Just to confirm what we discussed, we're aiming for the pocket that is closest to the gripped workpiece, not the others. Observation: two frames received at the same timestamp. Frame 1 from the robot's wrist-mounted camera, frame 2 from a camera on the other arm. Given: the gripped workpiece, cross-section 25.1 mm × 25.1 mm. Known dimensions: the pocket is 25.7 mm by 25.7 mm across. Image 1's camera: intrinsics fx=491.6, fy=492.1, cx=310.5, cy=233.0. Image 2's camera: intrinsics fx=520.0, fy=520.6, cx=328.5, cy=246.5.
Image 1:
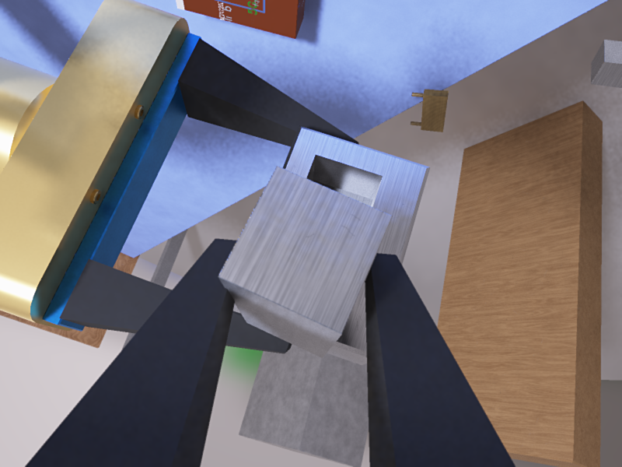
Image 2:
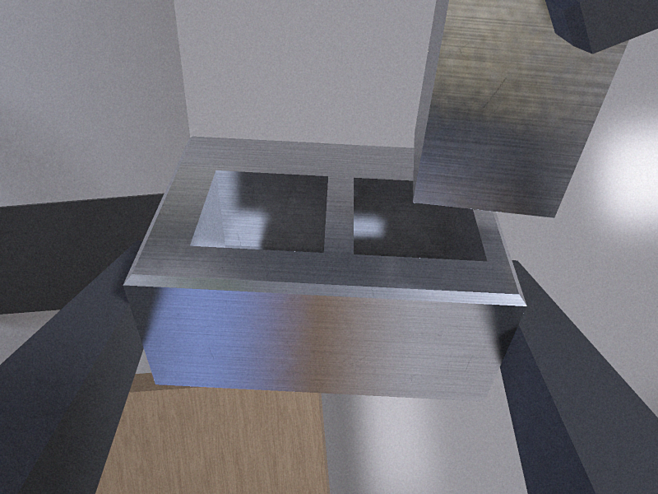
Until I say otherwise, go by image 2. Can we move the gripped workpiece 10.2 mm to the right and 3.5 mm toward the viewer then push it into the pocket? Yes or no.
No. That move goes the wrong way. Turn the gripped workpiece 6° anticlockwise, as seen from its tail end. Move the gripped workpiece 10.2 mm to the left and 3.5 mm toward the viewer. Then slide it straight in.
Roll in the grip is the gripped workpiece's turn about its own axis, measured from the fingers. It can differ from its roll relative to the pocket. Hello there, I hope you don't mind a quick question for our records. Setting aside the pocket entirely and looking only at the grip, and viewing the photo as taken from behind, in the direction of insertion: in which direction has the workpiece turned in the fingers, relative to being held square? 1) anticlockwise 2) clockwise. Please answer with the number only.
2
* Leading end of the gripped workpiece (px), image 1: (301, 302)
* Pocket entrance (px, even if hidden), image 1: (309, 277)
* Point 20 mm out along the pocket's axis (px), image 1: (311, 263)
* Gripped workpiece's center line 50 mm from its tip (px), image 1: (306, 260)
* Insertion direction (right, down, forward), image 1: [-0.03, 0.31, 0.95]
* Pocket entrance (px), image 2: (414, 215)
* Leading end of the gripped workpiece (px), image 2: (477, 171)
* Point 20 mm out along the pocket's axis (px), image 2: (431, 131)
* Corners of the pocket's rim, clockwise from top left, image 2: (353, 177), (465, 183), (487, 261), (353, 254)
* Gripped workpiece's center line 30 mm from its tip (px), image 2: (520, 13)
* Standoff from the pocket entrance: 11.2 mm
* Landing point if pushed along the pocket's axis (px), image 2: (465, 216)
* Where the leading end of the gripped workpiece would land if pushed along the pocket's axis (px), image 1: (301, 308)
